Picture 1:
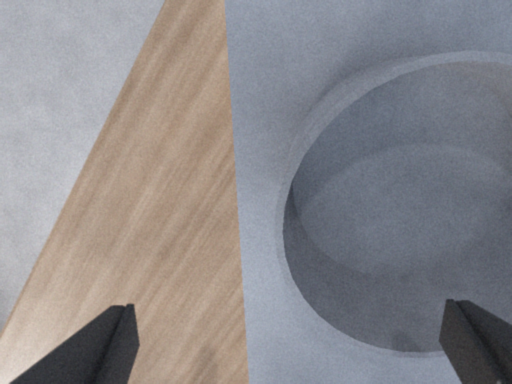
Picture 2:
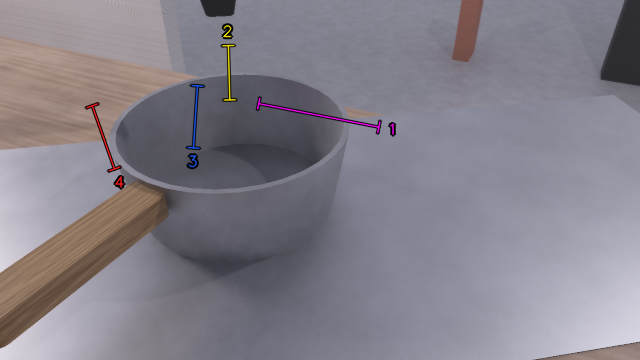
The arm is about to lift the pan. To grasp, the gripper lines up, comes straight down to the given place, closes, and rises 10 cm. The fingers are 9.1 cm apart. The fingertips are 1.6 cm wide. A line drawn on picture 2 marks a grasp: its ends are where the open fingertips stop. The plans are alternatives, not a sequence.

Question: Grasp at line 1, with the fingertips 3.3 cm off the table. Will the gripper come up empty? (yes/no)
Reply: yes

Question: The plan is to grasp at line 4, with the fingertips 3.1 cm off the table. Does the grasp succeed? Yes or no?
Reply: No

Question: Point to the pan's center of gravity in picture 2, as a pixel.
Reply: (231, 174)
